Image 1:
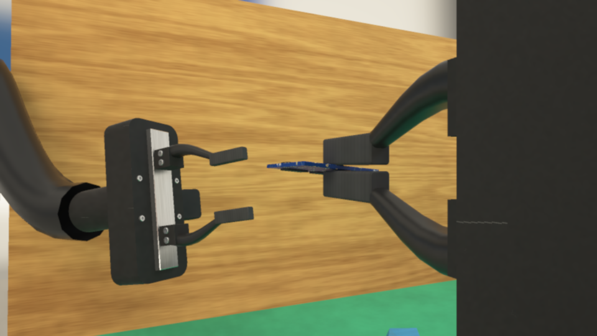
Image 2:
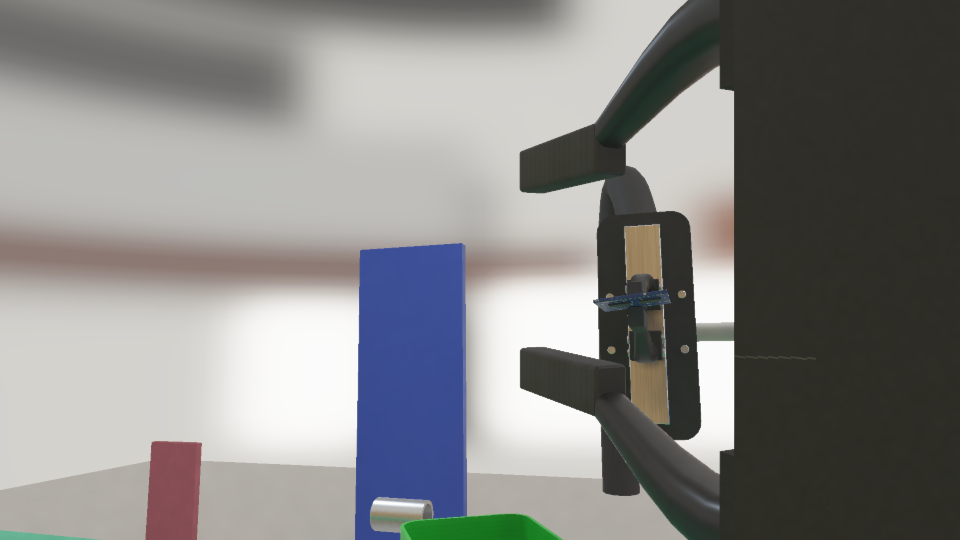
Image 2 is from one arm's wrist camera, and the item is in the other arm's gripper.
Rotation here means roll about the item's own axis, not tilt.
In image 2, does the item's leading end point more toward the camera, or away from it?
toward
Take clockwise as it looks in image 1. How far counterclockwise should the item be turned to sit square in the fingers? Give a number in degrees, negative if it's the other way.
6
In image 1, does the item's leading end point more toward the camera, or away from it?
away
